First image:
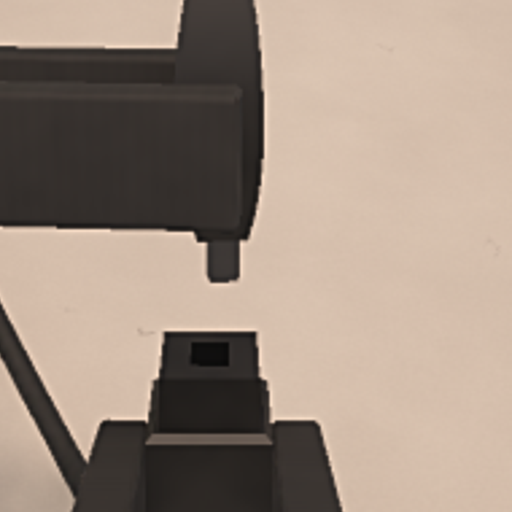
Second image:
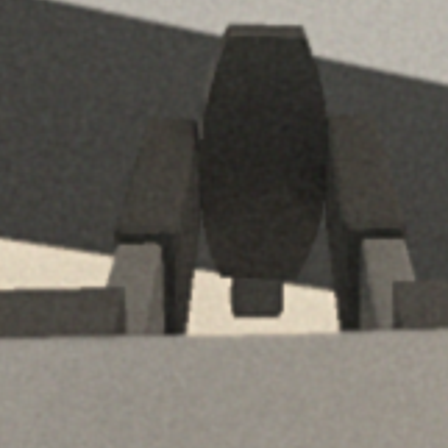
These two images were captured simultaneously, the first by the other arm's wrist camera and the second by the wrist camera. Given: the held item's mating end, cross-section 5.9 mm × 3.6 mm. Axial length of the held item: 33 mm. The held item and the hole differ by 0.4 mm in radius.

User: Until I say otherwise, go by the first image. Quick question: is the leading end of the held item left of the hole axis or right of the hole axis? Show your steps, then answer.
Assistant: Leading end at (223, 273), hole at (209, 353)
Gap along the axis ≈ 11.0 mm
Pushed straight in, it lands at (223, 365)
Its miss has a component of 13.5 px right
Scale that way ≈ 8.83 px/mm
Offset = 13.5 / 8.83 = 1.5 mm
Answer: right
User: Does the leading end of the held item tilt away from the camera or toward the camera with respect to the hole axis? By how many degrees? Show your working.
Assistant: If it were straight, the held item would be seen about 70° from end-on
It's seen about 67° from end-on
Its rear end leans 70 - 67 = 3° toward the camera, so its leading end points away from the camera
Answer: away, 3°
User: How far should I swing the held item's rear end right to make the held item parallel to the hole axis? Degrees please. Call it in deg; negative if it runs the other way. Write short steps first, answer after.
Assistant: Leading end at (223, 273)
20 mm back along its center line: (220, 95)
If it were straight, that would be at (224, 92)
The difference has a component of 4.7 px left
At about 9.64 px/mm, that's 4.7 / 9.64 = 0.5 mm
Its rear end leans asin(0.5 / 20) = 1° that way, so its leading end points right
Answer: 1
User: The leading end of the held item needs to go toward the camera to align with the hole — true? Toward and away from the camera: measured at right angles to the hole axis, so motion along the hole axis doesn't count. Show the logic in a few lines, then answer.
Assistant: The first image: leading end at (223, 273), hole at (209, 353)
The second image: leading end at (255, 312), hole at (229, 411)
Let g be the gap along the axis, d the offset away from the first image's camera, and s the offset to the right in the first image
s ≈ 1.5 mm
In the first image it looks 8.7 mm out along the axis: 0.92 g + 0.4 d = 8.7
In the second image it looks 3.2 mm across the axis (right is positive): -1.0 d - 0.03 s = 3.2
Solving: g = 10.9 mm, d = -3.2 mm
Answer: no
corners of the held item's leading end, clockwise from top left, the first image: (210, 264), (237, 264), (237, 282), (209, 282)
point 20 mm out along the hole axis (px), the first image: (210, 185)
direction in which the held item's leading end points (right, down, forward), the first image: [0.02, 0.93, 0.37]
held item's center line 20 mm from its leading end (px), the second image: (262, 144)
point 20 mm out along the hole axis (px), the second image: (226, 243)
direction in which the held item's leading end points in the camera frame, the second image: [-0.04, 0.98, 0.17]
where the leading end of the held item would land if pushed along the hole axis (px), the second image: (257, 402)
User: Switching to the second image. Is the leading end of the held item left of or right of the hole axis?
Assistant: right
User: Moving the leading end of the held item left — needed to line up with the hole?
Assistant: yes
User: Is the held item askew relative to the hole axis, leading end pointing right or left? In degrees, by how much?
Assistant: left, 3°
